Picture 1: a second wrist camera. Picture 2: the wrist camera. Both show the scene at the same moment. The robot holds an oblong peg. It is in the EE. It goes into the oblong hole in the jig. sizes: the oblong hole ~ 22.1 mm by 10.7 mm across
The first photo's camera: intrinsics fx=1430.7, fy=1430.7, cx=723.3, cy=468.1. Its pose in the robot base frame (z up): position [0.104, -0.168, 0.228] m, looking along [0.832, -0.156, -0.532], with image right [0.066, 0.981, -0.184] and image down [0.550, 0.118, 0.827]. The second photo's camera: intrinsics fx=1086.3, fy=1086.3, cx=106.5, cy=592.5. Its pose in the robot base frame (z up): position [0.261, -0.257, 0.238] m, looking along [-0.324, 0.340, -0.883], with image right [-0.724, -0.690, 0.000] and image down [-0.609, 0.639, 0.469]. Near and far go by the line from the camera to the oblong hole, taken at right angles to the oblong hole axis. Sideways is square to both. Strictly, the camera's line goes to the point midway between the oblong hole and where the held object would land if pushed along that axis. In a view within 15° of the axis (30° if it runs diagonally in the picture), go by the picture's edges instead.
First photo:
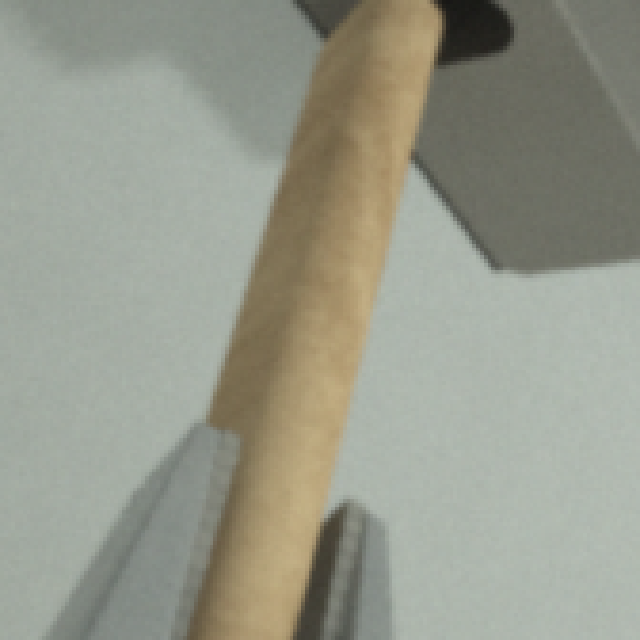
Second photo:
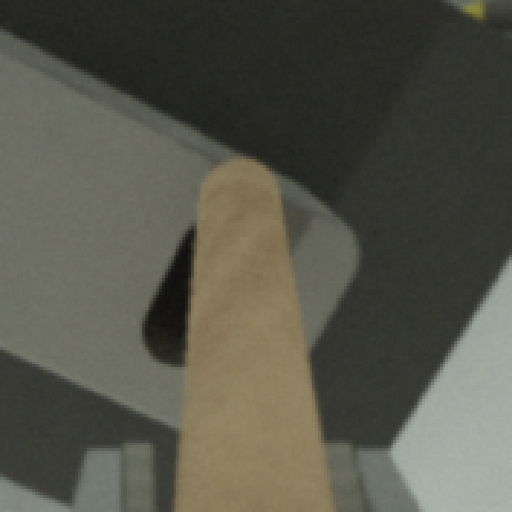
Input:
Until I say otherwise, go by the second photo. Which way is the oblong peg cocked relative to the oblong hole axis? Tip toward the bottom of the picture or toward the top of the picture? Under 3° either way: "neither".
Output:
up

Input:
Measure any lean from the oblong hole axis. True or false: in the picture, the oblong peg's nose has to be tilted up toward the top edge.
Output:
False

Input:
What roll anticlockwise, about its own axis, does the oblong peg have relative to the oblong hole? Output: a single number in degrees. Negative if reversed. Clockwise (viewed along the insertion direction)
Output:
25.4

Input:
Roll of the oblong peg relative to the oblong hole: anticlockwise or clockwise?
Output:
anticlockwise

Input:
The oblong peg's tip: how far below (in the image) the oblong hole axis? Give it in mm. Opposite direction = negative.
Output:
-6.8
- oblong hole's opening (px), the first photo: (438, 31)
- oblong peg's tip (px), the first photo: (379, 41)
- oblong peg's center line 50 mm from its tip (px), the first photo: (298, 334)
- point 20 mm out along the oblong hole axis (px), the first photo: (392, 137)
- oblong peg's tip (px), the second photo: (236, 244)
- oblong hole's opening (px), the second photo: (198, 293)
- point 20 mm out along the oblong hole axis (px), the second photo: (210, 330)
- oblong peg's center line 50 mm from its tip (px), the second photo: (241, 389)
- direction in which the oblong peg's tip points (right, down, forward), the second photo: [0.09, -0.55, 0.83]
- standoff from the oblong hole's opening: 1.4 mm
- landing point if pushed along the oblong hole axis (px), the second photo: (235, 242)
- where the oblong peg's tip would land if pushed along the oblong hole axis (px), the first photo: (382, 34)
